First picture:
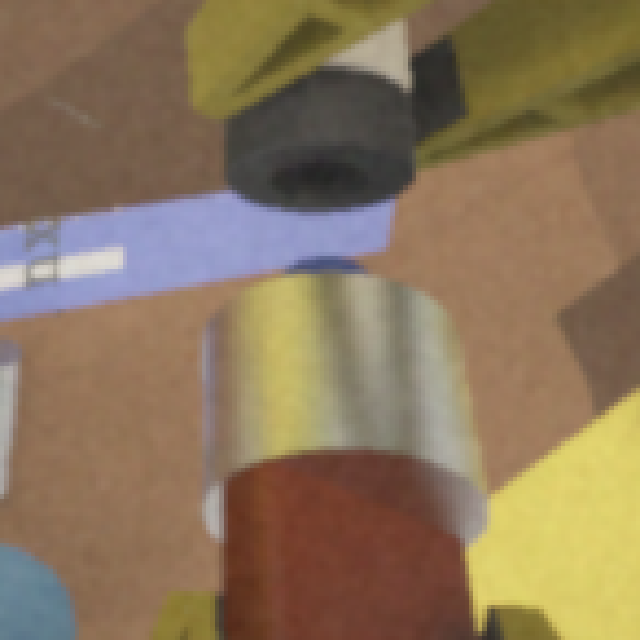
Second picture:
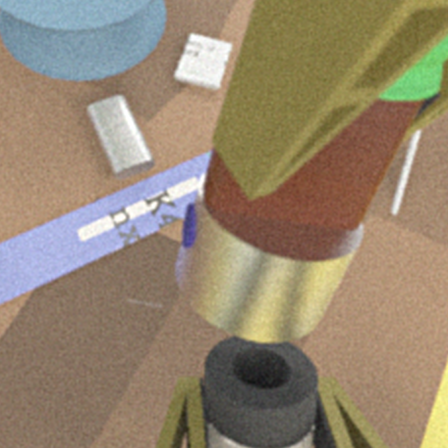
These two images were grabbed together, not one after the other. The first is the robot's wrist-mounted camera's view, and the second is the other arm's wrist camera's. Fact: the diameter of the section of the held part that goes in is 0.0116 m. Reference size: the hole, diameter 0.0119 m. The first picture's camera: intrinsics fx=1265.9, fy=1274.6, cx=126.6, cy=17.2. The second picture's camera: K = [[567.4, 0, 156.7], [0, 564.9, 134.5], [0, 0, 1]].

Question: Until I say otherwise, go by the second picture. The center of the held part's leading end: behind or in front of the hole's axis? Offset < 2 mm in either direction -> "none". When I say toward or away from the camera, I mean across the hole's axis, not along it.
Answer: behind
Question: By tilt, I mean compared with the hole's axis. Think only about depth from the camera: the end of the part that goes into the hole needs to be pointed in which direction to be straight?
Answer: Toward the camera
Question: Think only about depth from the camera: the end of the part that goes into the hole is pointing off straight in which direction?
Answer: Away from the camera
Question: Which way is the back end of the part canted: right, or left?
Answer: It's canted right.
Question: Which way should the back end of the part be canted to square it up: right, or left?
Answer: It should be canted left.
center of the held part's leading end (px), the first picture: (324, 284)
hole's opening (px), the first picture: (319, 181)
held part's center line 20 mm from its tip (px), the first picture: (338, 441)
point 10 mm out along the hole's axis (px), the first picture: (323, 263)
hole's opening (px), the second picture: (260, 367)
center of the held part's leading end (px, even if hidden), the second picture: (238, 310)
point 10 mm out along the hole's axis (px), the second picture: (263, 326)
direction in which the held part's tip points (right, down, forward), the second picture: [-0.19, 0.83, 0.52]
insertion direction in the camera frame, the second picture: [0.00, 0.95, 0.31]
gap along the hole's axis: 11 mm
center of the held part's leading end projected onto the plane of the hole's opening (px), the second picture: (236, 353)
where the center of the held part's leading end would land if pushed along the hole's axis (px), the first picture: (320, 199)
